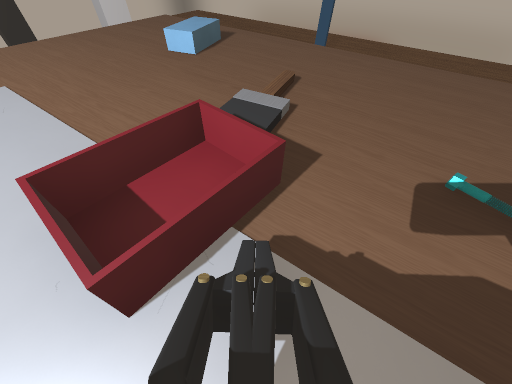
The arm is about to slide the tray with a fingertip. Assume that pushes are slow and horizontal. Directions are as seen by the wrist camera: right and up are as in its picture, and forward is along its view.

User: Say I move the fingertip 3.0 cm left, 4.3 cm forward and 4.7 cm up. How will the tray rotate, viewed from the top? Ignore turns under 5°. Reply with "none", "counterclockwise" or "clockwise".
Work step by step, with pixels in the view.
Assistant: The push goes from [255, 255] to [216, 179].
In the view, it goes mostly up.
The center of mass is at [175, 187].
The push's line passes right of the center of mass.
Pushing up, right of the center of mass, turns it counterclockwise.
Answer: counterclockwise
